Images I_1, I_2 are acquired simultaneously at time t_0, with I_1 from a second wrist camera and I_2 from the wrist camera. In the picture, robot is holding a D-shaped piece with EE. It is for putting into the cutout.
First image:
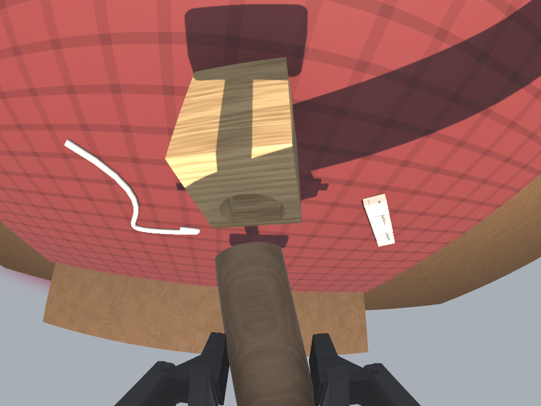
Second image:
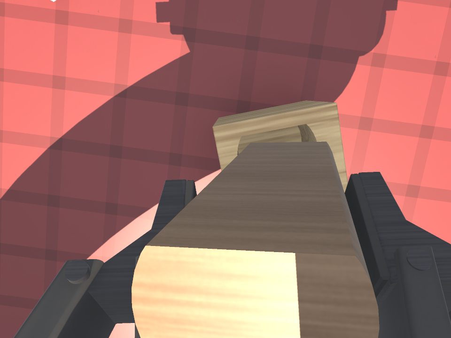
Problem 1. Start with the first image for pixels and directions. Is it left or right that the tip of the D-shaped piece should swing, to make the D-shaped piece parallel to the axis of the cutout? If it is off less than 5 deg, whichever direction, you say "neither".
right
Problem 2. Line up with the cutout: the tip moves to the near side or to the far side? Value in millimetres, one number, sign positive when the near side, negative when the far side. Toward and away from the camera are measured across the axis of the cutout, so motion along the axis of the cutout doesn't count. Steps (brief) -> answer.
Tip at (248, 257), cutout at (252, 211)
Gap along the axis ≈ 27.2 mm
Pushed straight in, it lands at (250, 210)
Its miss has a component of 1.0 px to the near side
Scale that way ≈ 0.9 px/mm
Offset = 1.0 / 0.9 = 1.1 mm
=> -1.1
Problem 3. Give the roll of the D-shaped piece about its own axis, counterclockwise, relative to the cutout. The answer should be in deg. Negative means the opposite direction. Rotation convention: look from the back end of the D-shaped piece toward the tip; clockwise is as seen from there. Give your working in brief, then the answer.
Across its tip, its midline runs from (215, 262) to (281, 251)
Matched to the cutout, that would run from (216, 264) to (281, 249)
So it's rolled about 9° clockwise
=> -9
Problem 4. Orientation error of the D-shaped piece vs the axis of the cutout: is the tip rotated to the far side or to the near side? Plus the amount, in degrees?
2 deg to the far side
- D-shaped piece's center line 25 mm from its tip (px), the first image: (257, 304)
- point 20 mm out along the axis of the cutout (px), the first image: (250, 244)
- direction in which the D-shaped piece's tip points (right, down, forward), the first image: [-0.19, -0.83, 0.53]
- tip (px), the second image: (287, 167)
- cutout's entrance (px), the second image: (277, 153)
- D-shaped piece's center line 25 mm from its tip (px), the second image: (283, 184)
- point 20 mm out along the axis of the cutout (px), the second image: (283, 161)
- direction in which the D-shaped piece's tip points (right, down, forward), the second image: [0.22, -0.22, 0.95]
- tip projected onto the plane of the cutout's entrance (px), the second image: (279, 156)
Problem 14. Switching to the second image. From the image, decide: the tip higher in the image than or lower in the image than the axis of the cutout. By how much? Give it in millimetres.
1.2 mm lower
